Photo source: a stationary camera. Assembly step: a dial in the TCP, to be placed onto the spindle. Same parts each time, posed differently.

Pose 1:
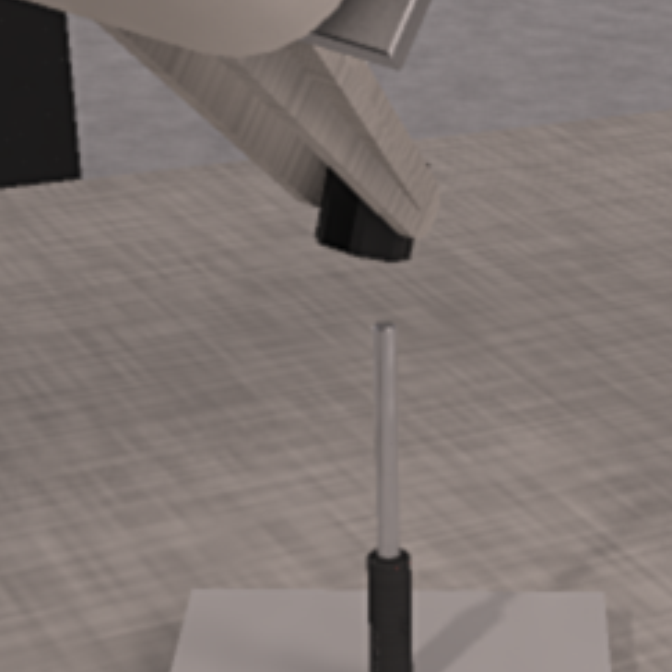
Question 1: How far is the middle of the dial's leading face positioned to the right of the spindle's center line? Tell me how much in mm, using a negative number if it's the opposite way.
-4.7

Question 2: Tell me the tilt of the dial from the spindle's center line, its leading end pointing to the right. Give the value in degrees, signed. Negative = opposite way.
-12

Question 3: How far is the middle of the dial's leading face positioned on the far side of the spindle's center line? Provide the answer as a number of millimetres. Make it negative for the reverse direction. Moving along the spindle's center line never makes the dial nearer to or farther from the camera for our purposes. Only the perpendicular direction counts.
-9.0
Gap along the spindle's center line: 21.2 mm

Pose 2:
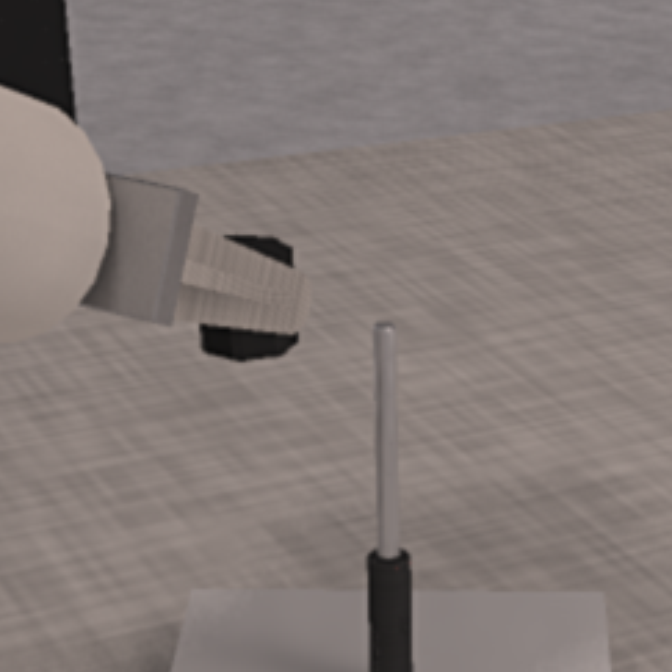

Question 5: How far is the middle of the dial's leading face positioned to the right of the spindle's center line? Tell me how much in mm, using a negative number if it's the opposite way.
-30.0

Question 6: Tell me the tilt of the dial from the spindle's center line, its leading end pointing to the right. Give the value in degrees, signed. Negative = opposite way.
+1

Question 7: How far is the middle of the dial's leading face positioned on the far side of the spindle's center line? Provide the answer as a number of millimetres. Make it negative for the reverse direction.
-13.5
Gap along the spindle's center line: 1.1 mm

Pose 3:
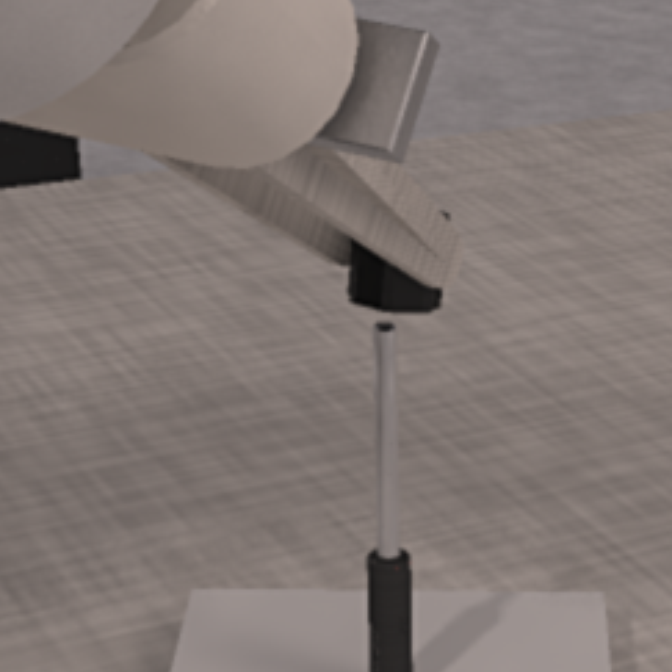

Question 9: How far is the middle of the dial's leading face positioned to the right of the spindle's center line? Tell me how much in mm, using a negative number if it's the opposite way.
+2.1

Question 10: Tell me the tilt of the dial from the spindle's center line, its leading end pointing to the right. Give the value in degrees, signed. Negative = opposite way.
-6

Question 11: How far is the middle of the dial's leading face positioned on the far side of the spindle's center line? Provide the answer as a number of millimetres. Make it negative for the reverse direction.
+0.5
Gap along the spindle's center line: 5.1 mm

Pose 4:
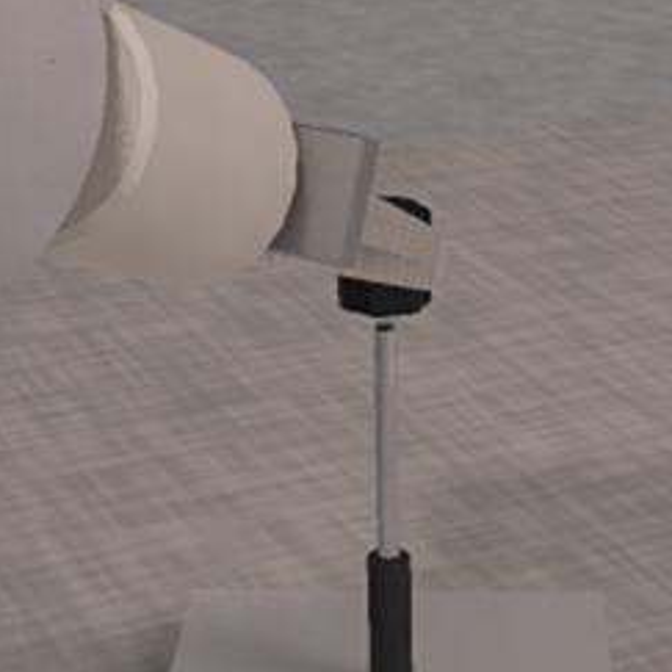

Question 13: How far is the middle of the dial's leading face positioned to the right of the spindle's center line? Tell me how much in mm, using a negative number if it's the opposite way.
0.0

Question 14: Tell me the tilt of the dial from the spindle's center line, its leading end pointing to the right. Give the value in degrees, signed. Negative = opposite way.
0

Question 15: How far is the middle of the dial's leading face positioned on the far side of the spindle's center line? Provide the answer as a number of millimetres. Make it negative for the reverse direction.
0.0
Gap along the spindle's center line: 5.7 mm

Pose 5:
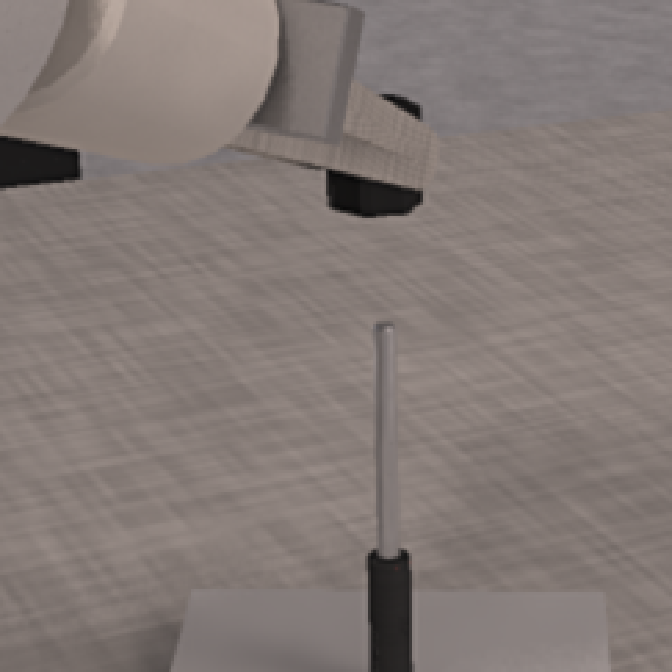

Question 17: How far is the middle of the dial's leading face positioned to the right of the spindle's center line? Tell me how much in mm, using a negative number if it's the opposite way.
-1.6

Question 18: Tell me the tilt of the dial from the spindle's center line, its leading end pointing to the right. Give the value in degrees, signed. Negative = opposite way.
0
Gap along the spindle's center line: 29.0 mm

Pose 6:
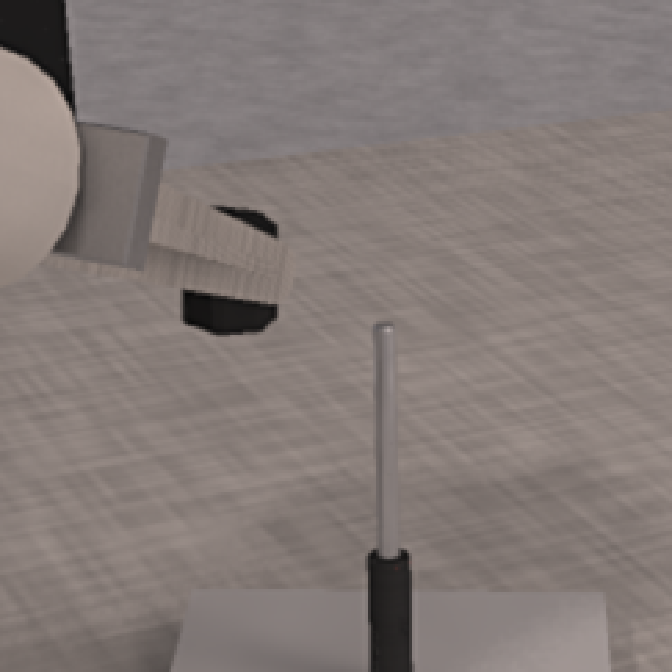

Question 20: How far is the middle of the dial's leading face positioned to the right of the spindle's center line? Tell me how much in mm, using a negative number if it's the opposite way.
-34.3

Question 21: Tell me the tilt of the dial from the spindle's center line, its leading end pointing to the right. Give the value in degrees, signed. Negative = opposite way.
-2

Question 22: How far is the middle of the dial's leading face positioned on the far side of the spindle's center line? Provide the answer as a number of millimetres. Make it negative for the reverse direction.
-4.5
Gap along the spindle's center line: 4.3 mm

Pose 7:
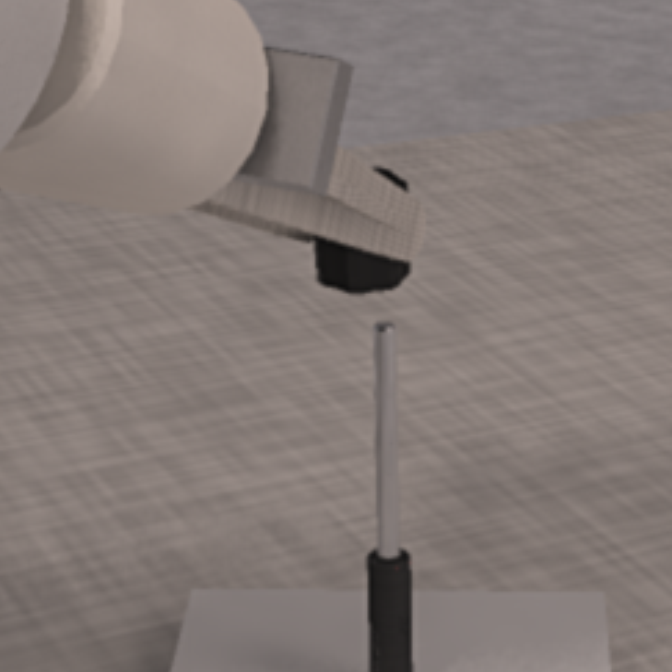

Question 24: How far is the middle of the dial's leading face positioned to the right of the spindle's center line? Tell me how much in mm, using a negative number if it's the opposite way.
-4.6

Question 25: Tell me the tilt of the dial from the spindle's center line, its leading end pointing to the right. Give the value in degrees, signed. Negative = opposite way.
+1

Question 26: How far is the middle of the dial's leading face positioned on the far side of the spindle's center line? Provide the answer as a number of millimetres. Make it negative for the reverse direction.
-1.4
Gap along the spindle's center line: 12.7 mm

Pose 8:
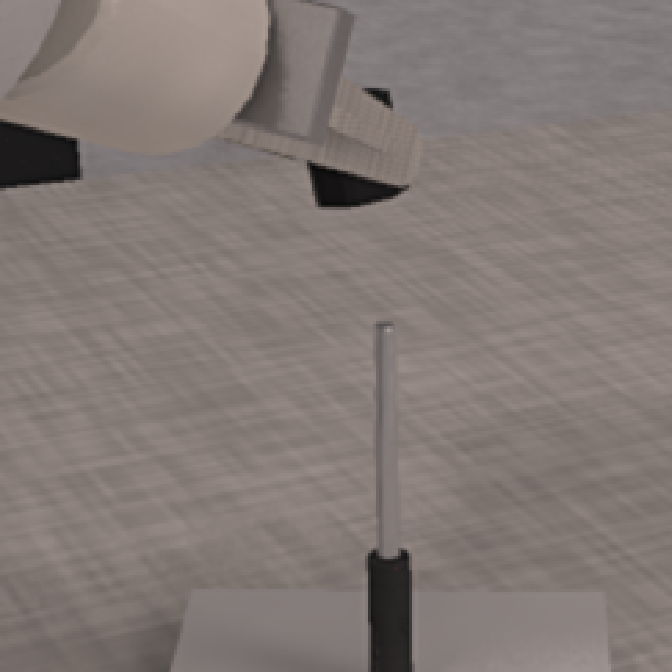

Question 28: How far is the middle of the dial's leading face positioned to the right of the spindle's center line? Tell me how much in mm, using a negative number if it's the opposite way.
-4.1

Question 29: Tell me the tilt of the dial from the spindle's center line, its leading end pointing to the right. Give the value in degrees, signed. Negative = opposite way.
+11

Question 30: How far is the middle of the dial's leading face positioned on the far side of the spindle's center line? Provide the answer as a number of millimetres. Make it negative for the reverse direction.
+2.2
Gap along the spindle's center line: 29.7 mm
